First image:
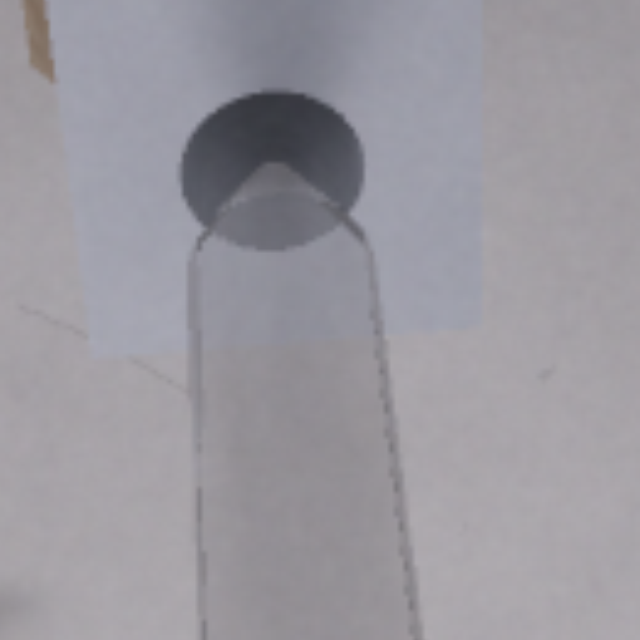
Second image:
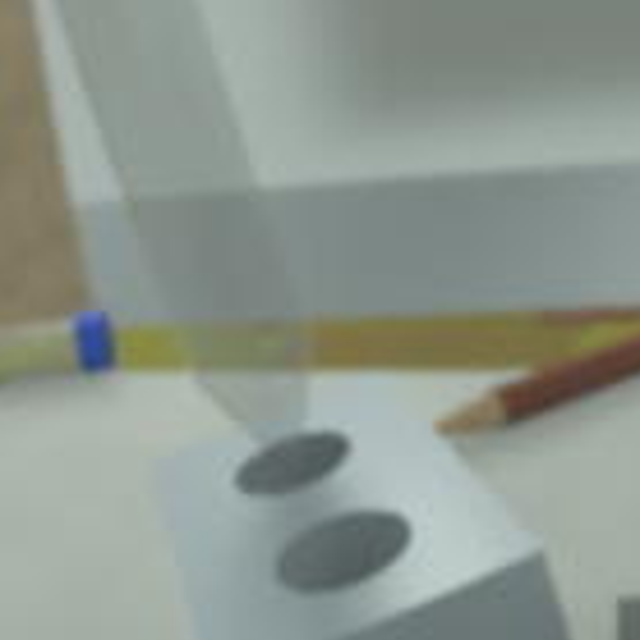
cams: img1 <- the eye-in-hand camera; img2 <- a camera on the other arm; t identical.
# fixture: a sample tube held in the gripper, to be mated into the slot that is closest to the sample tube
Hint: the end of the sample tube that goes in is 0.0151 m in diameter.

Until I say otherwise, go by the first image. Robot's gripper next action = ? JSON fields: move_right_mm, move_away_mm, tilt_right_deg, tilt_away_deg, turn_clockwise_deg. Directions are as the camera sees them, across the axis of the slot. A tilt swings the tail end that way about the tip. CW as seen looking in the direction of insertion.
{"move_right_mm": 0.0, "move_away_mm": 0.0, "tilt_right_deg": 0, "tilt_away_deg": 0, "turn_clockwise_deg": 0}
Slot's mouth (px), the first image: [272, 172]
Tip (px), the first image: [273, 181]
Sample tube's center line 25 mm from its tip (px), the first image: [287, 358]
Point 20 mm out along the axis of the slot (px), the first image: [283, 310]
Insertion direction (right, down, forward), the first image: [0.00, -0.67, 0.74]
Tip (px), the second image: [288, 452]
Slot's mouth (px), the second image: [292, 462]
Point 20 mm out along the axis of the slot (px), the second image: [238, 320]
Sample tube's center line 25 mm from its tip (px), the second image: [220, 271]
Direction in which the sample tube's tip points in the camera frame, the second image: [0.27, 0.90, 0.33]
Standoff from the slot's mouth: 1 mm
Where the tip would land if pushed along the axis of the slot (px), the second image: [292, 462]
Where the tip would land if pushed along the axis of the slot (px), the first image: [272, 172]
